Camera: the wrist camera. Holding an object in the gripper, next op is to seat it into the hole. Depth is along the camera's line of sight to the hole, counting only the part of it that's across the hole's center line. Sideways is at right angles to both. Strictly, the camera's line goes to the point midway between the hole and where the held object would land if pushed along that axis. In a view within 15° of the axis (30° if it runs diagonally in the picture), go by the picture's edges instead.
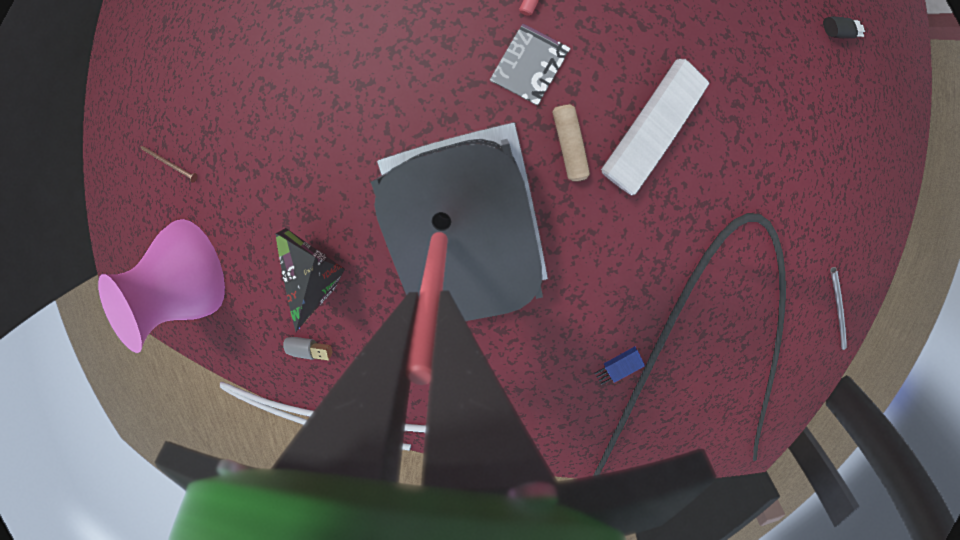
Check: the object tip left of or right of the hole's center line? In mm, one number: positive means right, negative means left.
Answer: 2
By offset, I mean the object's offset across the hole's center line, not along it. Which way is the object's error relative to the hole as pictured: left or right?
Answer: Right
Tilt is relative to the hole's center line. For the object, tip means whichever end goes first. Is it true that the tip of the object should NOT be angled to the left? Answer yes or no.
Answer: yes
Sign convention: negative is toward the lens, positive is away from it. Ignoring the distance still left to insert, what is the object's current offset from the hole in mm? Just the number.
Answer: 4
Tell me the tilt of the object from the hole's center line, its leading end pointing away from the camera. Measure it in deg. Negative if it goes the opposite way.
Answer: -2
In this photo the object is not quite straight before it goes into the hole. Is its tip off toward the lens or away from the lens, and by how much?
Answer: Toward the lens, 2°
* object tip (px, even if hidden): (439, 239)
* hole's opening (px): (441, 221)
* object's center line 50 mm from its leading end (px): (426, 325)
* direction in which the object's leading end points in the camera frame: [-0.04, -0.51, 0.86]
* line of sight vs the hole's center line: 20°
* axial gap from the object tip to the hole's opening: 7 mm
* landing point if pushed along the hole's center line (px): (442, 232)
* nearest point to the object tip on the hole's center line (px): (438, 227)
